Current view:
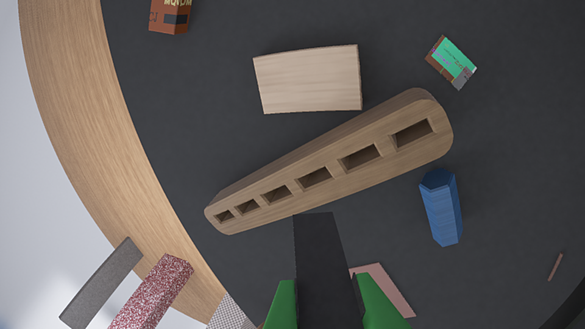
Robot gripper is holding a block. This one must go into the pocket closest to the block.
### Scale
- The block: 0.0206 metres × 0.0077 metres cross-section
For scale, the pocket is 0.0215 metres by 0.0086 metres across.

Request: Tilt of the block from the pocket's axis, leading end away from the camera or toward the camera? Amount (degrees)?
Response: away, 11°

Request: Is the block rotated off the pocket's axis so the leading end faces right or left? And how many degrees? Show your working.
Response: Leading end at (312,218)
50 mm back along its center line: (326,302)
If it were straight, that would be at (279,304)
The difference has a component of 40.7 px right
At about 2.63 px/mm, that's 40.7 / 2.63 = 15.5 mm
Its rear end leans asin(15.5 / 50) = 18° that way, so its leading end points left
Answer: left, 18°

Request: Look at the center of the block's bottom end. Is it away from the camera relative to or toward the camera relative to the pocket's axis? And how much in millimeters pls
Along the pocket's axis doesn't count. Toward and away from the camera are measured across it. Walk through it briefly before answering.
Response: Leading end at (312,218), pocket at (313,179)
Gap along the axis ≈ 28.9 mm
Pushed straight in, it lands at (324,186)
Its miss has a component of 3.0 px away from the camera
Scale that way ≈ 1.29 px/mm
Offset = 3.0 / 1.29 = 2.3 mm
Answer: away, 2.3 mm

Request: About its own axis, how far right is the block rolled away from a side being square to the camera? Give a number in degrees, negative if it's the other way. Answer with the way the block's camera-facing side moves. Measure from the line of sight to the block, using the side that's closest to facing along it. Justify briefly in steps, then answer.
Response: Across its leading end, its midline runs from (292,220) to (332,217)
Square to the camera, that would run from (293,222) to (332,215)
So it's rolled about 8° right
Answer: +8

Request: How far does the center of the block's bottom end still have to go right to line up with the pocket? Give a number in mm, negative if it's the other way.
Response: -7.3

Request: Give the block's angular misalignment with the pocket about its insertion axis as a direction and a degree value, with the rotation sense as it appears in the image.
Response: clockwise 34 deg

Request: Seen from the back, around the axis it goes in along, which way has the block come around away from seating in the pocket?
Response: Clockwise
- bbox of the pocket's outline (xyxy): [296, 167, 332, 190]
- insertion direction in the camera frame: [0.31, -0.51, 0.80]
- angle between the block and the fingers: 0°
